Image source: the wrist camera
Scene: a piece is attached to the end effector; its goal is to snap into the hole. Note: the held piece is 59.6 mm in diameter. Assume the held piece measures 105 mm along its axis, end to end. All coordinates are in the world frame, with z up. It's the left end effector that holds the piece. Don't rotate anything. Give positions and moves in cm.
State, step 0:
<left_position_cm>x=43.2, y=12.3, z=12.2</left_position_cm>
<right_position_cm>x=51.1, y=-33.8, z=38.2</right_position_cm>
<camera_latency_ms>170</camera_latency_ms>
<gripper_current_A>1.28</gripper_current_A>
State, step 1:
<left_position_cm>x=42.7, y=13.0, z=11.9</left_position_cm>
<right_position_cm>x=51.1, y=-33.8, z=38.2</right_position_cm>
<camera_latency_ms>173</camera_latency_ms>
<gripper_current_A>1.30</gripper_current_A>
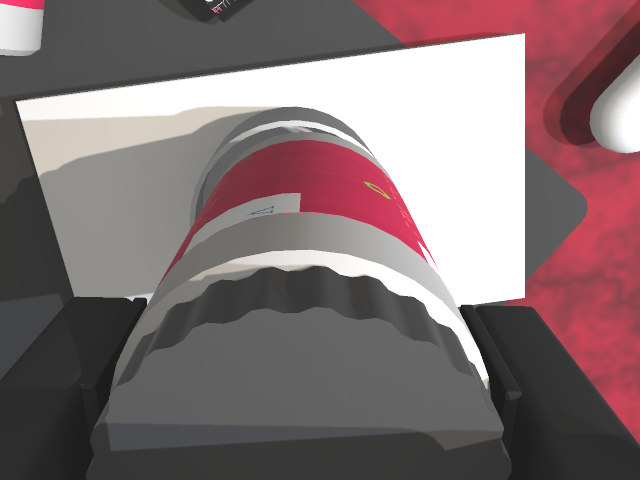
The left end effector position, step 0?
x=43.2, y=12.3, z=12.2
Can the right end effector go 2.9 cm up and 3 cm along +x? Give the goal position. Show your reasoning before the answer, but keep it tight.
Now at x=51.1, y=-33.8, z=38.2
Move by x=3.0, y=0.0, z=2.9
x: 51.1 + 3.0 = 54.1
y: -33.8 + 0.0 = -33.8
z: 38.2 + 2.9 = 41.1
Final answer: x=54.1, y=-33.8, z=41.1
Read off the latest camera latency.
173 ms
